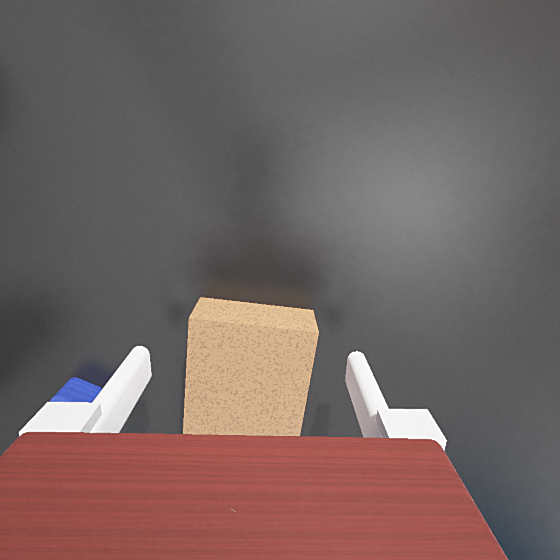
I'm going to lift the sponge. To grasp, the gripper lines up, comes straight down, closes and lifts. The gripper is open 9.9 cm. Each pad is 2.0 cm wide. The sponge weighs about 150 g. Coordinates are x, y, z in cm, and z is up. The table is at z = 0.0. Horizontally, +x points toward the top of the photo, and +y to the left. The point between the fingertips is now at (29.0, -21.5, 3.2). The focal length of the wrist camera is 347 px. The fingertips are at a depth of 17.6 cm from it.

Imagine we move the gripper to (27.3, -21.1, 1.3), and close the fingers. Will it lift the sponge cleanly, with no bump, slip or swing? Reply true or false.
true

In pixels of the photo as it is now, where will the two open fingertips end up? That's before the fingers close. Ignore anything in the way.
(157, 371) and (331, 375)

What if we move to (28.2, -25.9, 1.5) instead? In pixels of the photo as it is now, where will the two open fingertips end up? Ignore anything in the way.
(240, 360) and (415, 364)
